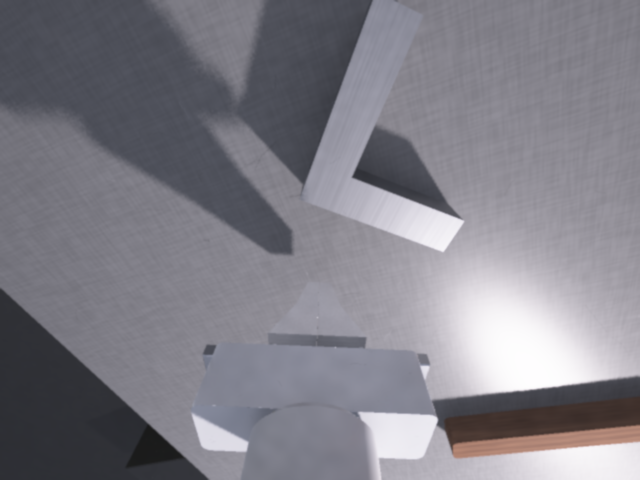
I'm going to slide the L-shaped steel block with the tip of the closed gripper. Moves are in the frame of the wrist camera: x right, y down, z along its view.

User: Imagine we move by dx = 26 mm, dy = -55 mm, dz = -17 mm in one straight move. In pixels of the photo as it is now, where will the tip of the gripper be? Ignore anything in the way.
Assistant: (372, 185)

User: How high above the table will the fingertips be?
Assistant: 2 mm

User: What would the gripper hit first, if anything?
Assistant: The L-shaped steel block

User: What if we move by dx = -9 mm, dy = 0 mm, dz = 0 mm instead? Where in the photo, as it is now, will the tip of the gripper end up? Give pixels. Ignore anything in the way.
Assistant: (303, 292)
